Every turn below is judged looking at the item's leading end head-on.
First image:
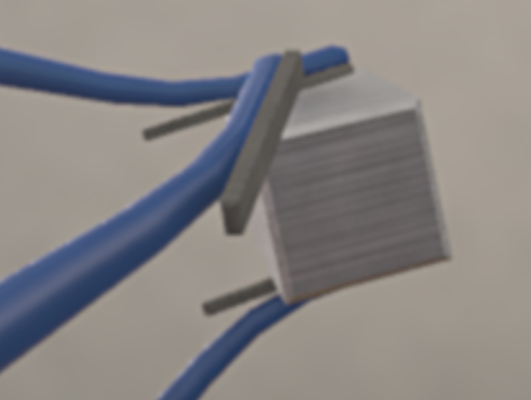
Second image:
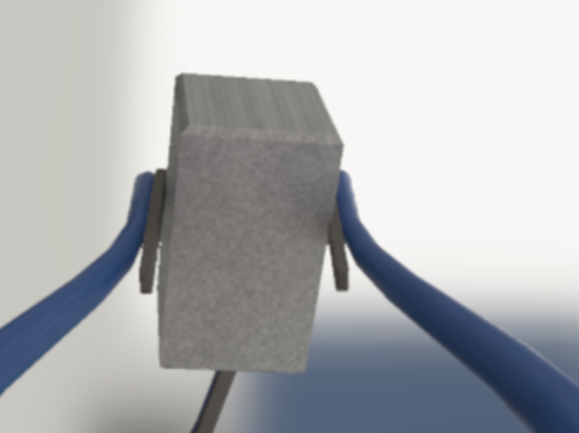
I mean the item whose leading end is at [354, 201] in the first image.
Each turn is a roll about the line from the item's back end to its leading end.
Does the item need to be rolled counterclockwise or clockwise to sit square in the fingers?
counterclockwise
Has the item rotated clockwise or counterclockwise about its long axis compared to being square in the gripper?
clockwise
